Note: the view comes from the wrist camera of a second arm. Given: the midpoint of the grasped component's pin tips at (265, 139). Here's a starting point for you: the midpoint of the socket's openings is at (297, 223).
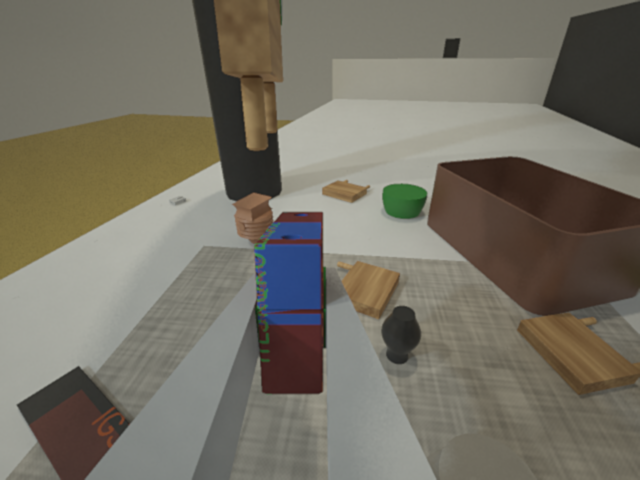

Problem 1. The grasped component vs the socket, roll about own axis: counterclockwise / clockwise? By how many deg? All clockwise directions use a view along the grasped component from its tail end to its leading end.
Counterclockwise, 4 degrees
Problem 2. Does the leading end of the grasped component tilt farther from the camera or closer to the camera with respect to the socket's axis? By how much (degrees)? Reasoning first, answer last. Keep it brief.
If it were straight, the grasped component would be seen about 94° from end-on
It's seen about 83° from end-on
Its tail end leans 94 - 83 = 11° closer to the camera, so its leading end points farther from the camera
Answer: Farther, 11 degrees
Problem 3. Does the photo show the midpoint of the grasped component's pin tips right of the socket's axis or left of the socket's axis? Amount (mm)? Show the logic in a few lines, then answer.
Leading end at (265, 139), socket at (297, 223)
Gap along the axis ≈ 26.1 mm
Pushed straight in, it lands at (269, 226)
Its miss has a component of 28.3 px left
Scale that way ≈ 3.16 px/mm
Offset = 28.3 / 3.16 = 9.0 mm
Answer: Left, 9.0 mm
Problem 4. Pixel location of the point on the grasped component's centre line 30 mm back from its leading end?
(256, 16)
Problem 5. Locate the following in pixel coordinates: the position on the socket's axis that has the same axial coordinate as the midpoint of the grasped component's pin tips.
(295, 140)
